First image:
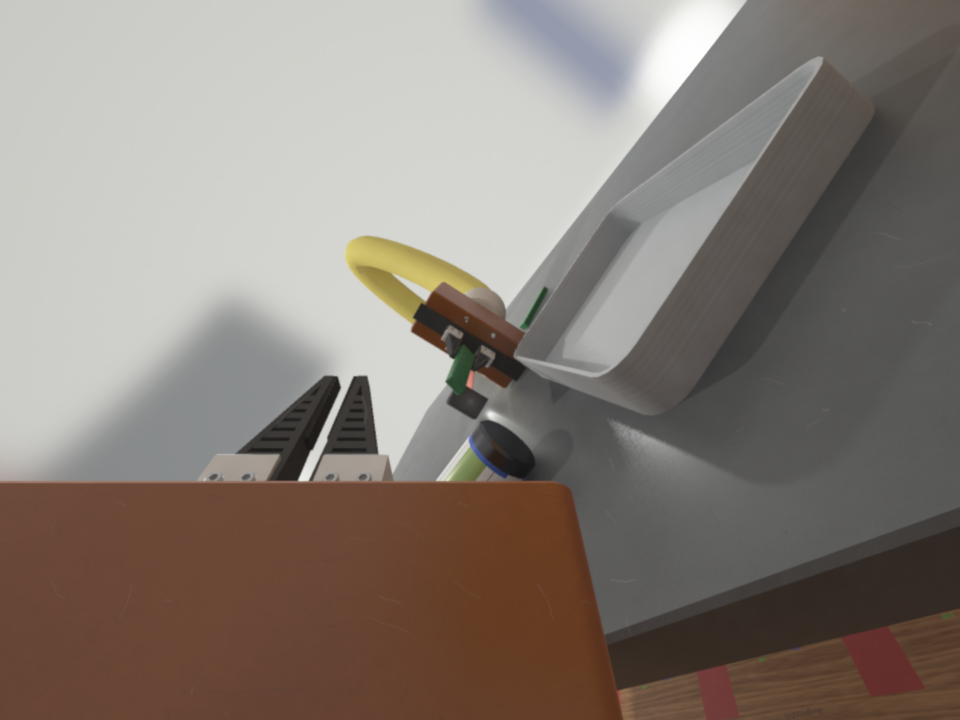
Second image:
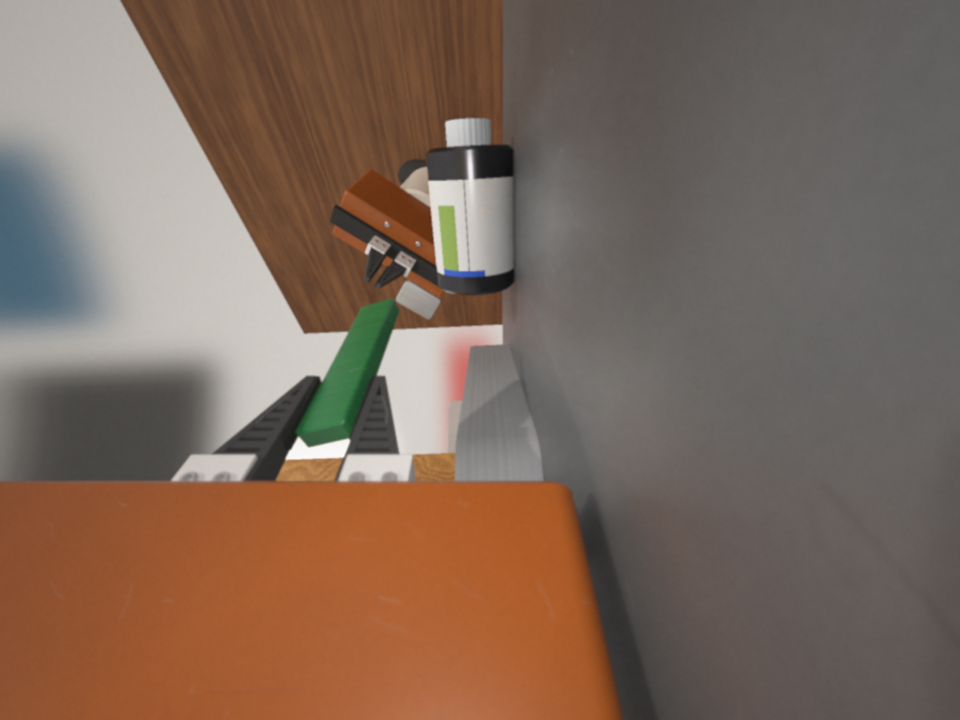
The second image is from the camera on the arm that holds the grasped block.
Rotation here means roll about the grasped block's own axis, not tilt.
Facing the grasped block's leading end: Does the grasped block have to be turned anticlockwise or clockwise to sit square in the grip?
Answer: Anticlockwise
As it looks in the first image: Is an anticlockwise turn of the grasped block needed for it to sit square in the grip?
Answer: Yes
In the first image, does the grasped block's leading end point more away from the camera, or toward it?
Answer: Toward
